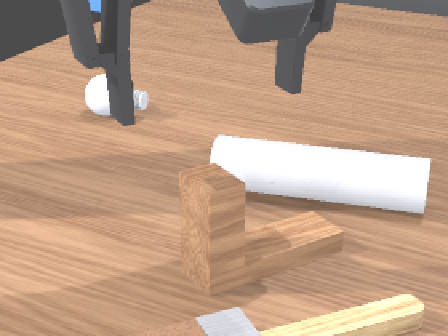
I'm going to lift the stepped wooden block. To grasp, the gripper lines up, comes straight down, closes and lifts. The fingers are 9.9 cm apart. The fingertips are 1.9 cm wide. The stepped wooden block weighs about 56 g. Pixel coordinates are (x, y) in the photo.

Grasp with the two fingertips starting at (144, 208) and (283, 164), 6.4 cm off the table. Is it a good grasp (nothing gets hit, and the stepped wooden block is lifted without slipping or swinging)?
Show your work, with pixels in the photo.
Way in: clear.
The fingers overlap it by 0.4 cm from their tips.
Width at the pads: 2.4 cm
Once gripped, the pads press on it head-on.
Weight: about 56 g
Center of mass: (240, 236), 2.0 cm horizontally from the middle of where it's gripped
The pads can hold that.
Answer: Yes
